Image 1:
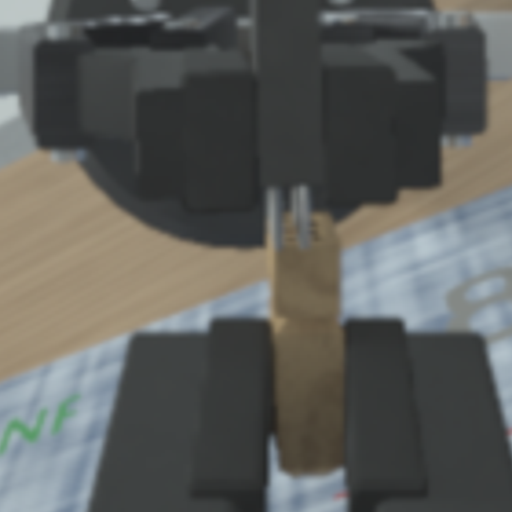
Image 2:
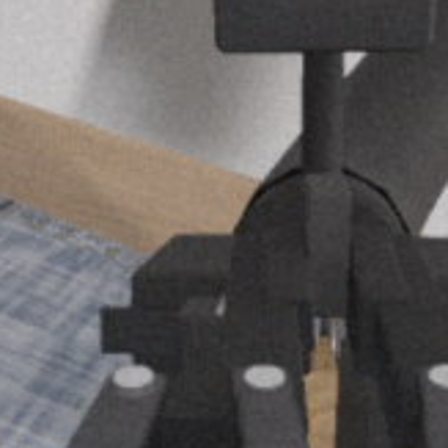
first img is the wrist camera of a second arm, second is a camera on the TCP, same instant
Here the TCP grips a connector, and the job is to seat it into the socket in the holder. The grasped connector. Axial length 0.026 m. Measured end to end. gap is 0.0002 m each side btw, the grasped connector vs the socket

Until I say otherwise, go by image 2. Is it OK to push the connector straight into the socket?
Not yet. Move the connector 1.4 mm to the left and 5.0 mm toward the viewer. Then guide it straight in.
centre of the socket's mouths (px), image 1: (302, 228)
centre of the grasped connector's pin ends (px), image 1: (288, 237)
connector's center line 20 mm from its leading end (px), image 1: (284, 35)
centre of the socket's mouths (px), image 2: (313, 354)
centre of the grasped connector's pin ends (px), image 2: (322, 337)
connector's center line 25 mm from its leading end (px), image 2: (327, 191)
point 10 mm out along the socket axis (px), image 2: (315, 297)
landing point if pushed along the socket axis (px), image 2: (322, 340)
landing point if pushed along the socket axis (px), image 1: (288, 242)
